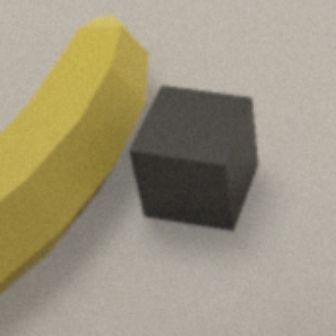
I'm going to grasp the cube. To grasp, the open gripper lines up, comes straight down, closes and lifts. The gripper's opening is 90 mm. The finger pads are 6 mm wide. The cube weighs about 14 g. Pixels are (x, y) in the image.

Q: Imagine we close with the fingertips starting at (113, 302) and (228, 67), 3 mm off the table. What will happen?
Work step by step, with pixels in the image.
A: Way in: clear.
The fingers overlap it by 22 mm from their tips.
Width at the pads: 24 mm
Once gripped, the pads press on it head-on.
Weight: about 14 g
Center of mass: (197, 157), 8 mm horizontally from the middle of where it's gripped
The pads can hold that.
Answer: It's held firmly, and lifts cleanly.
